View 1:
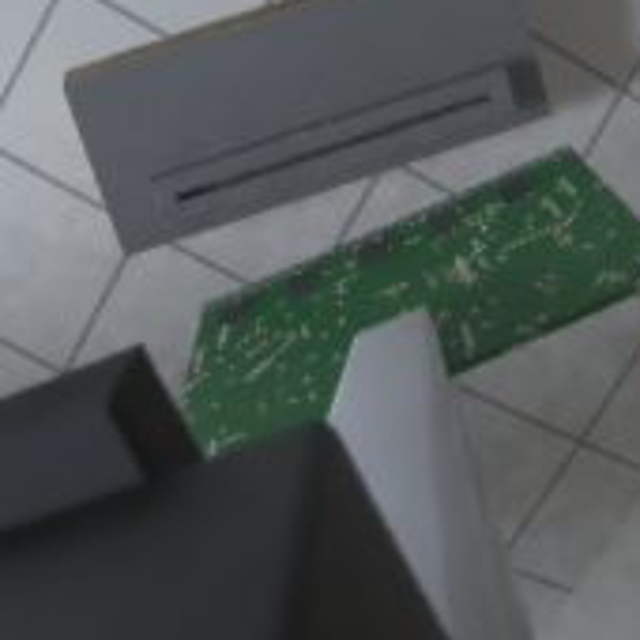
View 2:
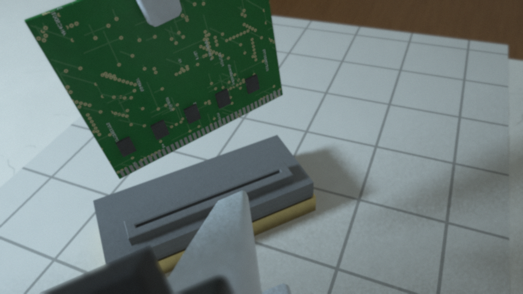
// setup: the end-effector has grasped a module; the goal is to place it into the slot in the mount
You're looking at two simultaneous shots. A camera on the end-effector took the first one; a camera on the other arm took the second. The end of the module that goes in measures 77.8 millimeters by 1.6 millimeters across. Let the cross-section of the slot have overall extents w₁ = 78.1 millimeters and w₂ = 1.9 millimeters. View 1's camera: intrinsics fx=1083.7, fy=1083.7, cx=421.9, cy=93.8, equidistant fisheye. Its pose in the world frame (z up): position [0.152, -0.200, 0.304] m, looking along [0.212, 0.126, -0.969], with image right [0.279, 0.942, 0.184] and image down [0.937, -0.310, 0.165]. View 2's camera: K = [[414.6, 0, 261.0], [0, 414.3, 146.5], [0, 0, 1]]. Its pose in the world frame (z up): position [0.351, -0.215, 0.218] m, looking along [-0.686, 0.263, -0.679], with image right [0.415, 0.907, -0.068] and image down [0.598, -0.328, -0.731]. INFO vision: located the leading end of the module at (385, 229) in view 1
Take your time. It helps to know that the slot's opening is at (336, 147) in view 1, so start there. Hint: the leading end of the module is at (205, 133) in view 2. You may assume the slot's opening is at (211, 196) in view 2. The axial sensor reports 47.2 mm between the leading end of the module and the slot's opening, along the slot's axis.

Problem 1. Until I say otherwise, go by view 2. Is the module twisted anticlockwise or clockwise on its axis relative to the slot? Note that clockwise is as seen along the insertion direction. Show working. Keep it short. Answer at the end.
Across its leading end, its midline runs from (123, 176) to (278, 96)
Matched to the slot, that would run from (120, 169) to (283, 101)
So it's rolled about 7° anticlockwise
=> anticlockwise
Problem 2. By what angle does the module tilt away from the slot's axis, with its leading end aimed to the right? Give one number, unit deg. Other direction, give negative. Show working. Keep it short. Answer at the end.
Leading end at (205, 133)
50 mm back along its center line: (169, 26)
If it were straight, that would be at (182, 22)
The difference has a component of 13.2 px to the left
At about 2.99 px/mm, that's 13.2 / 2.99 = 4.4 mm
Its back end leans asin(4.4 / 50) = 5° that way, so its leading end points to the right
=> 5
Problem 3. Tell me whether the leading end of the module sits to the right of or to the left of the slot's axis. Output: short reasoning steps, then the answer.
Leading end at (205, 133), slot at (211, 196)
Gap along the axis ≈ 47.2 mm
Pushed straight in, it lands at (220, 204)
Its miss has a component of 7.3 px to the right
Scale that way ≈ 2.0 px/mm
Offset = 7.3 / 2.0 = 3.6 mm
=> right
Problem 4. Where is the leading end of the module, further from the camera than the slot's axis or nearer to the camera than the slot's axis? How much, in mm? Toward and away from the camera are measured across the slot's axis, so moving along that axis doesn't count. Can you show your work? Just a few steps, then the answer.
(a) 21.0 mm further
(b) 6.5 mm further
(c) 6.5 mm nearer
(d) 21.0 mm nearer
View 2: leading end at (205, 133), slot at (211, 196)
View 1: leading end at (385, 229), slot at (336, 147)
Let g be the gap along the axis, d the offset away from view 2's camera, and s the offset to the right in view 2
s ≈ 3.7 mm
In view 2 it looks 26.3 mm out along the axis: 0.66 g + 0.75 d - 0.01 s = 26.3
In view 1 it looks 18.5 mm out along the axis: 0.24 g - 0.92 d + 0.32 s = 18.5
Solving: g = 47.3 mm, d = -6.5 mm
=> c
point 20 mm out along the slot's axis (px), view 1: (346, 166)
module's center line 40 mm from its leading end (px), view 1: (402, 307)
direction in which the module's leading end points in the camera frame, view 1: [-0.10, -0.19, 0.98]
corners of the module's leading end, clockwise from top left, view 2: (122, 175), (277, 95), (279, 96), (123, 177)
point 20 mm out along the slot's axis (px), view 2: (205, 169)
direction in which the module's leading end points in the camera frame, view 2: [0.15, 0.70, 0.70]
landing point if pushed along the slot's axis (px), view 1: (355, 172)
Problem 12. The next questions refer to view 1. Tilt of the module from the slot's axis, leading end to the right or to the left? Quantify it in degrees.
right, 5 degrees
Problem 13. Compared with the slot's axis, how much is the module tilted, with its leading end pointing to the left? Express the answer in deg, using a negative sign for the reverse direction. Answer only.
-5
